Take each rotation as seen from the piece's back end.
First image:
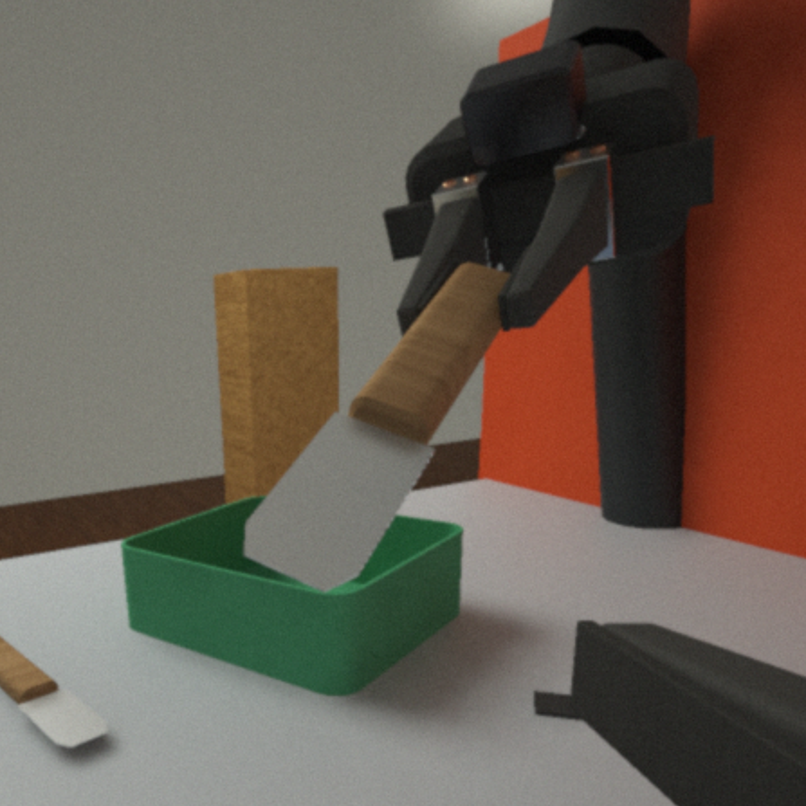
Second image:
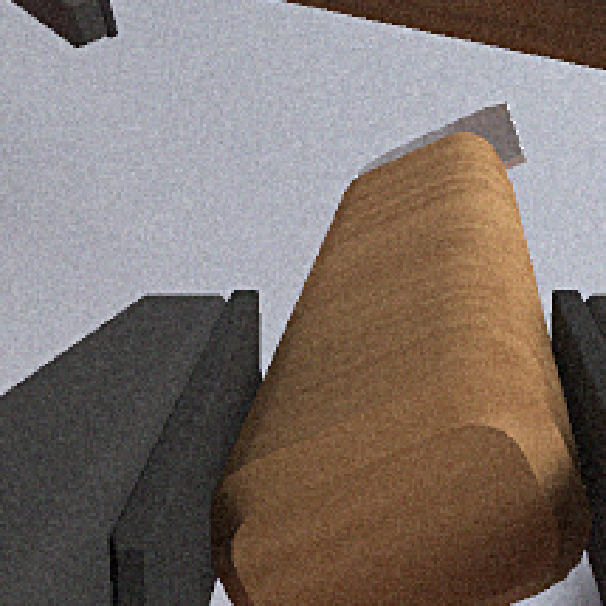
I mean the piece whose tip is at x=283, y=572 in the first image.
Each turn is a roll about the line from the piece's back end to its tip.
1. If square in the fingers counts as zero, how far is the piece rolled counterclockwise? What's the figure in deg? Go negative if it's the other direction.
25
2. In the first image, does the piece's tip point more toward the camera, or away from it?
toward
